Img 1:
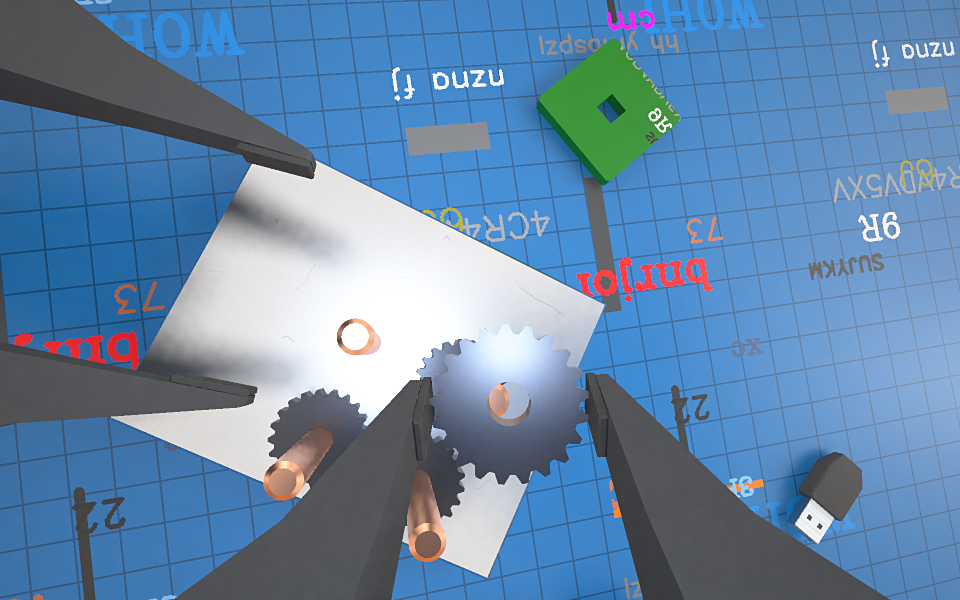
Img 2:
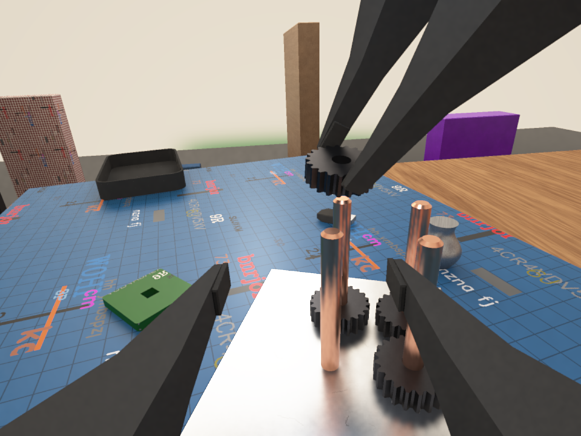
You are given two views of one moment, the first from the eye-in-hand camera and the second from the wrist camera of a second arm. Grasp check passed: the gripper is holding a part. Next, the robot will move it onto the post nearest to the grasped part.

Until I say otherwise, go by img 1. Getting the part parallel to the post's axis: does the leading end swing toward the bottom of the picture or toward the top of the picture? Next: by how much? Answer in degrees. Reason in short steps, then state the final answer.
Leading end at (509, 398)
10 mm back along its center line: (509, 404)
If it were straight, that would be at (520, 403)
The difference has a component of 0.9 px toward the bottom of the picture
At about 5.7 px/mm, that's 0.9 / 5.7 = 0.2 mm
Its tail end leans asin(0.2 / 10) = 1° that way, so its leading end points toward the top of the picture
=> 1° down

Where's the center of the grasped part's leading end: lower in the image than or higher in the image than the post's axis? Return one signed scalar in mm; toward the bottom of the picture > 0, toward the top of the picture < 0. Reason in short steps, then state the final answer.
Leading end at (509, 398), post at (492, 400)
Gap along the axis ≈ 7.7 mm
Pushed straight on, it lands at (501, 395)
Its miss has a component of 4.9 px toward the top of the picture
Scale that way ≈ 4.83 px/mm
Offset = 4.9 / 4.83 = 1.0 mm
=> -1.0

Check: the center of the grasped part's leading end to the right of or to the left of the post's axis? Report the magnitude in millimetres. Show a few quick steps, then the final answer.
Leading end at (509, 398), post at (492, 400)
Gap along the axis ≈ 7.7 mm
Pushed straight on, it lands at (501, 395)
Its miss has a component of 8.5 px to the right
Scale that way ≈ 4.7 px/mm
Offset = 8.5 / 4.7 = 1.8 mm
=> 1.8 mm right

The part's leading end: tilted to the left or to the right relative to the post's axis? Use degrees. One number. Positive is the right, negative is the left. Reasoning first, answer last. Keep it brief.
Leading end at (509, 398)
10 mm back along its center line: (509, 404)
If it were straight, that would be at (520, 403)
The difference has a component of 11.2 px to the left
At about 5.52 px/mm, that's 11.2 / 5.52 = 2.0 mm
Its tail end leans asin(2.0 / 10) = 12° that way, so its leading end points to the right
=> 12

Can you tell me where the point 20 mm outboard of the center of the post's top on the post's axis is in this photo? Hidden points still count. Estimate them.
(513, 410)

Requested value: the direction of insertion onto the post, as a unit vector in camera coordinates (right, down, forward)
[-0.16, 0.08, 0.98]

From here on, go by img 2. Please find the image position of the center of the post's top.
(342, 198)

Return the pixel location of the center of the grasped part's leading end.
(339, 179)

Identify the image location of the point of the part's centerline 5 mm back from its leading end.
(340, 168)

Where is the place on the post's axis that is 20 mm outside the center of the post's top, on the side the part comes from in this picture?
(343, 150)

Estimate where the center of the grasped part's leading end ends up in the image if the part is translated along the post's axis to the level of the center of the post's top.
(338, 197)

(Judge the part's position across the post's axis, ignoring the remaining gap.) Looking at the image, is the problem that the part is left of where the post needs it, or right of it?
It's left of it.

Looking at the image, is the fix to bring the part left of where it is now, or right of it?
The fix is to bring it right.
